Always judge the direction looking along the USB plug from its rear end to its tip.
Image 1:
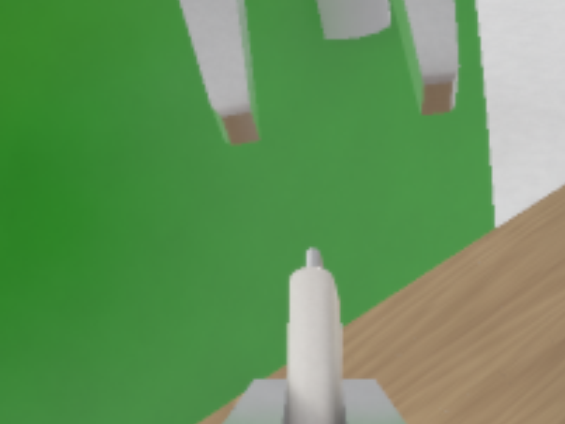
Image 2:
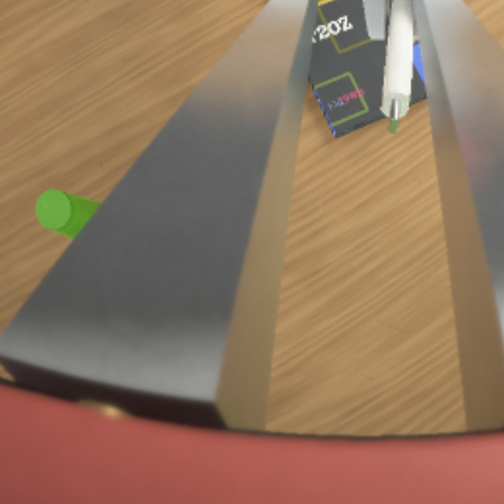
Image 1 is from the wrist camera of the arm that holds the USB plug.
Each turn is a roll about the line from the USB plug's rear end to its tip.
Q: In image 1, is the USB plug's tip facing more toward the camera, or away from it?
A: Away

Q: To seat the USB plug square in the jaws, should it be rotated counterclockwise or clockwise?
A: Clockwise
